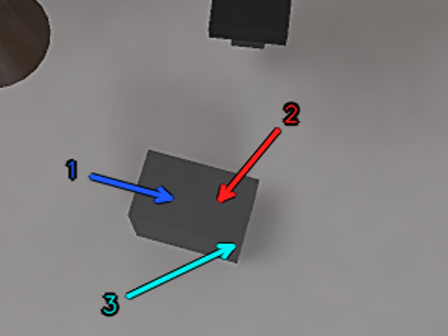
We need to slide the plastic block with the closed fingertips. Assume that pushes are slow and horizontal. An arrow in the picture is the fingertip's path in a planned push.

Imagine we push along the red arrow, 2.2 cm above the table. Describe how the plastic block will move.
It slides, and turns clockwise by about 40° (seen from above).
